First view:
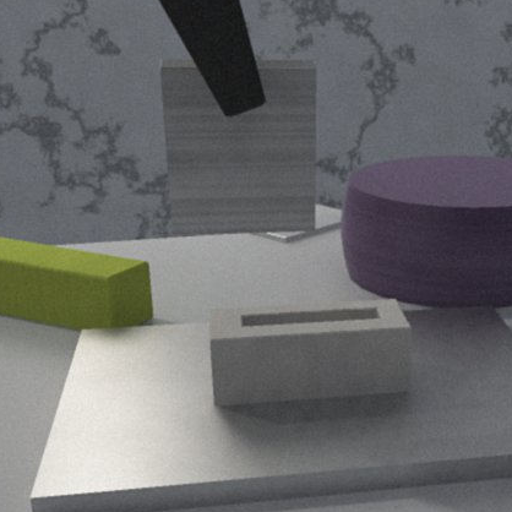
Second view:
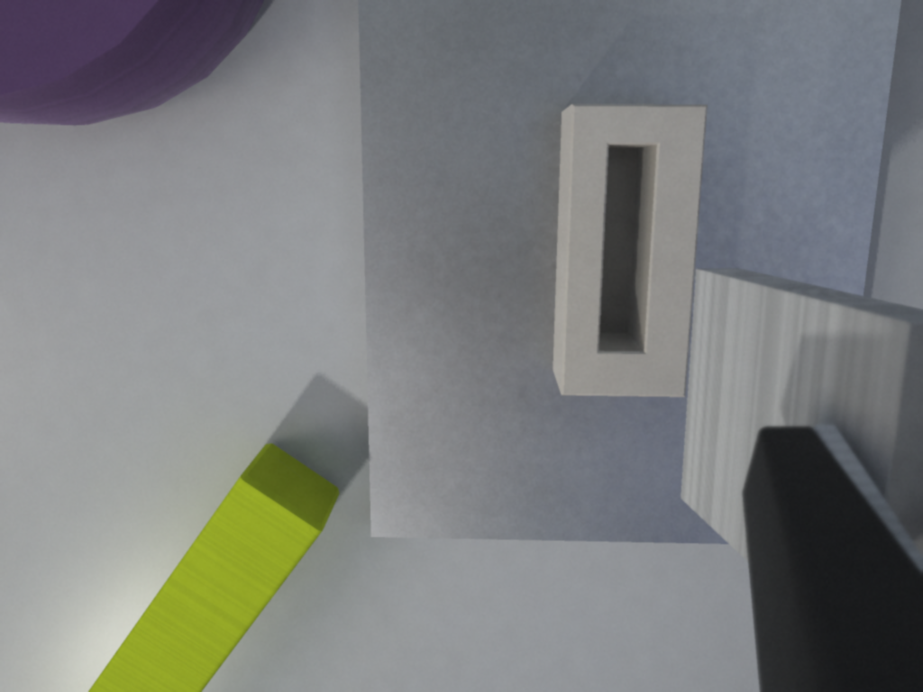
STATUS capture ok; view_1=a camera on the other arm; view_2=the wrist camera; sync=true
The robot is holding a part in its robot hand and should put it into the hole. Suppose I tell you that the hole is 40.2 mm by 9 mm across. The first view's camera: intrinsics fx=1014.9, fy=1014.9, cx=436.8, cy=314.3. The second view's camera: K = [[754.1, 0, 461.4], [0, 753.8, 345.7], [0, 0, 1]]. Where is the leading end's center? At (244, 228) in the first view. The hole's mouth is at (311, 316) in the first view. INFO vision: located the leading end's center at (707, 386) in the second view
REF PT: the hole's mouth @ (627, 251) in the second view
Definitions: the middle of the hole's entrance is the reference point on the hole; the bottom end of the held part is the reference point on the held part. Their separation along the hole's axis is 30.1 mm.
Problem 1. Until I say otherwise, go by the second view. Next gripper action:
Swing the part's back end 11 degrees left, pivoting on its leading end. Shift the part 8.3 mm left and 18.4 mm up in the image. Then push it straight in.
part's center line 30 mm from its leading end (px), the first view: (240, 123)
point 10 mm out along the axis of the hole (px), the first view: (310, 284)
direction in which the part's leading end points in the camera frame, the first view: [-0.07, 0.86, 0.51]
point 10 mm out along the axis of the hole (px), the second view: (637, 257)
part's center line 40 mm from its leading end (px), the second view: (878, 482)
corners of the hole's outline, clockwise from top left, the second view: (609, 144), (657, 144), (644, 352), (599, 351)
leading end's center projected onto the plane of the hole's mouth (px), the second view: (664, 344)
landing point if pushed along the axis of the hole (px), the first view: (249, 330)
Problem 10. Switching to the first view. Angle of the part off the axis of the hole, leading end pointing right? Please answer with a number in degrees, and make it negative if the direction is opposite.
-1
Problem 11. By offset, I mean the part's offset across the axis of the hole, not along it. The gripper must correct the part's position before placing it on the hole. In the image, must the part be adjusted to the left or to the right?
To the right
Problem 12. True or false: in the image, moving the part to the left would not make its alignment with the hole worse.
False
